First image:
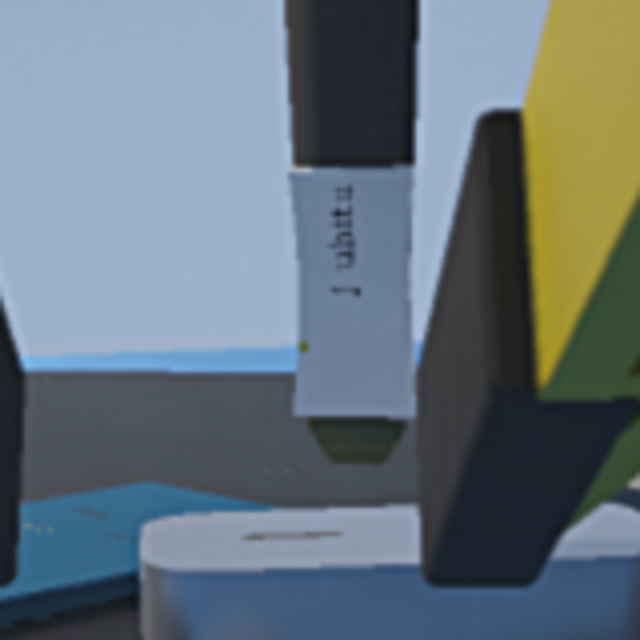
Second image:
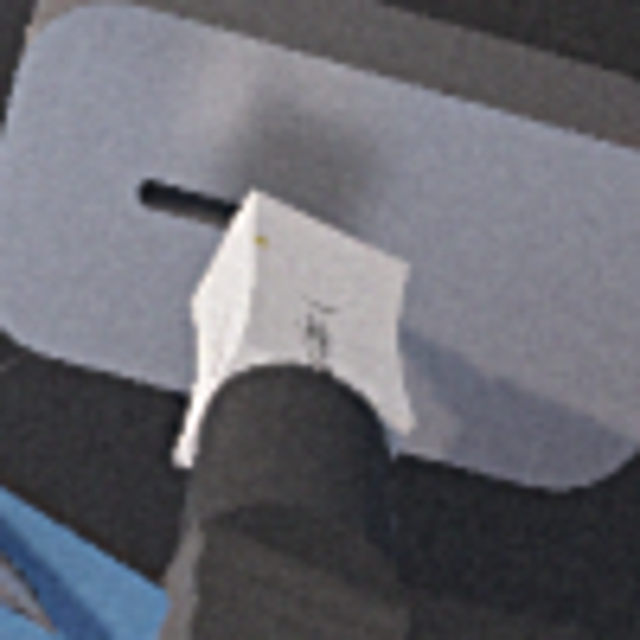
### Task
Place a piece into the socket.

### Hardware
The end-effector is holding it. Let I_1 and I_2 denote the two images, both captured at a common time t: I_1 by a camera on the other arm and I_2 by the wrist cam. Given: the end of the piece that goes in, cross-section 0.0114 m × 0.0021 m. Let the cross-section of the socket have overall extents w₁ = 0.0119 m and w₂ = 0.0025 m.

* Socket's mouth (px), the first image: [293, 535]
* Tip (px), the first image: [358, 463]
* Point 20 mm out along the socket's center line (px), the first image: [289, 365]
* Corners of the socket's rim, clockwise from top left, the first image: [242, 535], [341, 531], [343, 536], [243, 539]
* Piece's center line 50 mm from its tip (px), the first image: [351, 26]
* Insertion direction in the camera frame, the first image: [0.03, 0.99, 0.16]
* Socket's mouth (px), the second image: [205, 209]
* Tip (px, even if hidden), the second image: [301, 250]
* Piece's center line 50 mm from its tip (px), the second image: [289, 544]
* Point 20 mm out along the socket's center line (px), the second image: [199, 294]
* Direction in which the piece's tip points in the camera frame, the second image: [0.00, -0.55, 0.83]
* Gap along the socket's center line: 8 mm
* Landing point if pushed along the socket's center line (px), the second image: [301, 217]
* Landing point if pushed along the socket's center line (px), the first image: [359, 530]
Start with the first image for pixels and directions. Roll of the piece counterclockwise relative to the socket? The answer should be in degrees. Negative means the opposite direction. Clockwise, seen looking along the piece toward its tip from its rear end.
-11
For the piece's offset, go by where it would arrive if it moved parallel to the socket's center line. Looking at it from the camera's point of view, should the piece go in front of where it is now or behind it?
front
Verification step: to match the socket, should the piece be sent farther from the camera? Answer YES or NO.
NO
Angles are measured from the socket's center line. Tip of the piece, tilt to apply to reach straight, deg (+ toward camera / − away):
3°
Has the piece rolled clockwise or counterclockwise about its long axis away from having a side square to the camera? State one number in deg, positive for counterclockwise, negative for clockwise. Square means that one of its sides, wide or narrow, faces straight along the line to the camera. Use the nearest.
-5
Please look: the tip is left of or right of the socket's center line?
Right
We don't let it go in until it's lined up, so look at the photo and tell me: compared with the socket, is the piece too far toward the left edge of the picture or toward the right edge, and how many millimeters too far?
Toward the right edge, 8 mm
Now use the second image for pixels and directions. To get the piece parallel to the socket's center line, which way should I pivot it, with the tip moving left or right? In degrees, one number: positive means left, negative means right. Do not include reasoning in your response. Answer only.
1
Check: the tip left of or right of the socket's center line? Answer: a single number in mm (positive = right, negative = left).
8
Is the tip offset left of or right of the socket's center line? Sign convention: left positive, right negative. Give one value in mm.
-8
